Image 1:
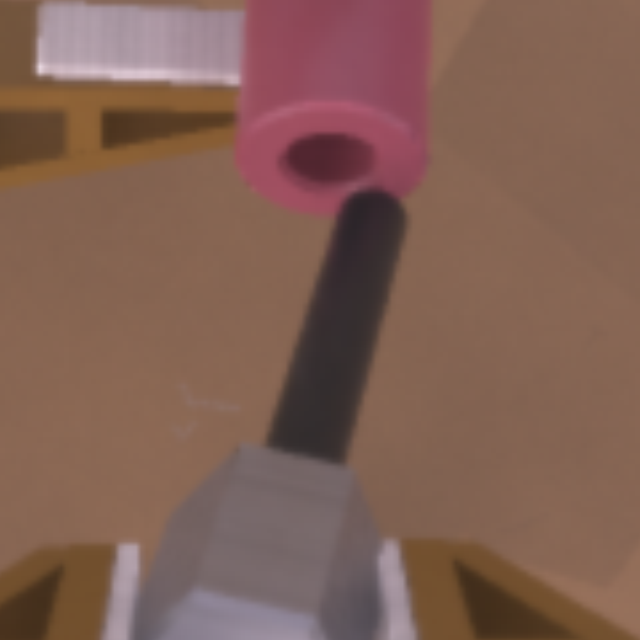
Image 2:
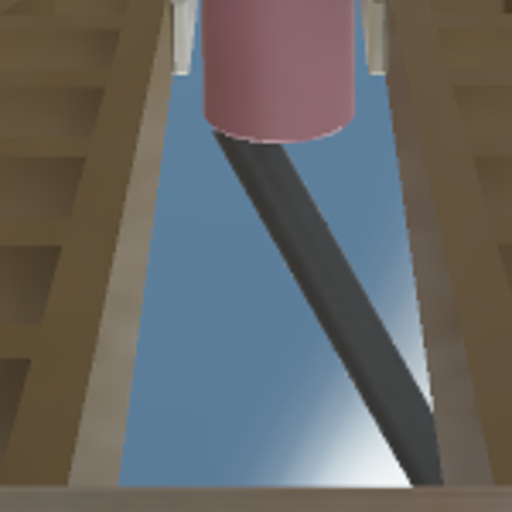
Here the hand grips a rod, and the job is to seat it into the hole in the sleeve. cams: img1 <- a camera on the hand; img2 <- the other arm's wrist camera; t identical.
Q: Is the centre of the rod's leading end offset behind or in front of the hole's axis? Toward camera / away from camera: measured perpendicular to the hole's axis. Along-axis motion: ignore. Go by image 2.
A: behind
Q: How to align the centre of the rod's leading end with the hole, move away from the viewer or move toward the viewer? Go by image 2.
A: toward
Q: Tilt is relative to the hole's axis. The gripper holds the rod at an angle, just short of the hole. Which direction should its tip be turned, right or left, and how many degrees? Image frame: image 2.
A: Right, 29 degrees
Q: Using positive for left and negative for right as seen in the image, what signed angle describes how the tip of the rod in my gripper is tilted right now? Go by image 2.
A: 29°
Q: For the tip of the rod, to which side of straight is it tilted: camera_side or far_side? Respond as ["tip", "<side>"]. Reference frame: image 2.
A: ["tip", "far_side"]
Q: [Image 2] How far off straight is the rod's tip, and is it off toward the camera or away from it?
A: 11°, away from the camera
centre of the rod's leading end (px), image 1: [372, 220]
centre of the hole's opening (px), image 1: [331, 164]
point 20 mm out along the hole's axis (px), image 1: [319, 428]
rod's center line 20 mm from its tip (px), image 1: [331, 361]
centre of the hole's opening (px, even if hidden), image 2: [279, 114]
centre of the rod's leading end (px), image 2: [236, 118]
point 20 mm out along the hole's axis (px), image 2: [280, 337]
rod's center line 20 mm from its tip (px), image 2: [351, 323]
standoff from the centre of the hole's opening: 1.6 mm
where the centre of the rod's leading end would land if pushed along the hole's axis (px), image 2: [236, 100]
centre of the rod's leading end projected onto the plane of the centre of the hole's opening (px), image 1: [373, 201]
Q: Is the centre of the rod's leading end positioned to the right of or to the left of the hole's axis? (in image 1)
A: right
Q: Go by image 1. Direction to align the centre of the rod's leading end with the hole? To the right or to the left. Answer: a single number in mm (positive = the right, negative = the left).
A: -2.9
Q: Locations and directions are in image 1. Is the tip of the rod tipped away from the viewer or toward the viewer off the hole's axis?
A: away
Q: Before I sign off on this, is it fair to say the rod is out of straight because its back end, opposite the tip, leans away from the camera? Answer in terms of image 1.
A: No
